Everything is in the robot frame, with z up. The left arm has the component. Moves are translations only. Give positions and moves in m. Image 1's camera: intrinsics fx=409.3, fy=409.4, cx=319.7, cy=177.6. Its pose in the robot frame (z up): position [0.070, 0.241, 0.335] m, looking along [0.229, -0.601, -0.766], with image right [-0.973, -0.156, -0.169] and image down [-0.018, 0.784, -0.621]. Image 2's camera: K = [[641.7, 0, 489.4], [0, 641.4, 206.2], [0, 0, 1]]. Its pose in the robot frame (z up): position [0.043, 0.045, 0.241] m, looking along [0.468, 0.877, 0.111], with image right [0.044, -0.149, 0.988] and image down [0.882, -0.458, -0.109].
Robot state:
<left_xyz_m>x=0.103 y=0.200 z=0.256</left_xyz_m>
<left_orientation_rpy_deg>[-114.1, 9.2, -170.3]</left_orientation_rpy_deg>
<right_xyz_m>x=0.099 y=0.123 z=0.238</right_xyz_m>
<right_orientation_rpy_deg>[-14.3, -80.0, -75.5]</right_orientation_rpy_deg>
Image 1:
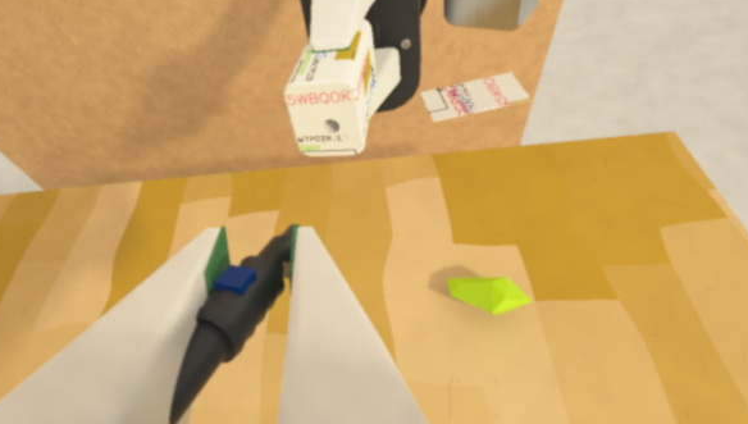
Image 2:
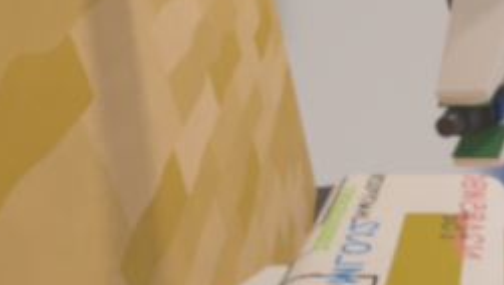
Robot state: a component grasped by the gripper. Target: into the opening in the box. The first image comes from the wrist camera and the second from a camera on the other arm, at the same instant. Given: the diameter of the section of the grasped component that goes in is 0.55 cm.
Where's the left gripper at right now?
x=0.103 y=0.200 z=0.256
